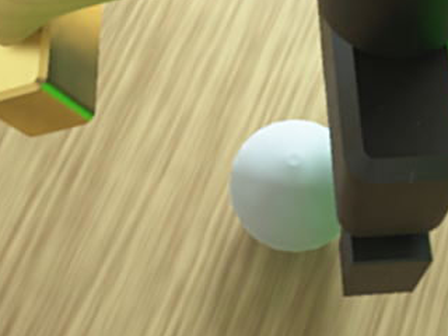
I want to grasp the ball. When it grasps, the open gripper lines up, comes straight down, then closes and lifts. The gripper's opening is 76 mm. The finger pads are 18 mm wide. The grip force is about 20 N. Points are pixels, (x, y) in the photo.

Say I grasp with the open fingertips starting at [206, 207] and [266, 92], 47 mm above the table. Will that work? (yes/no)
no
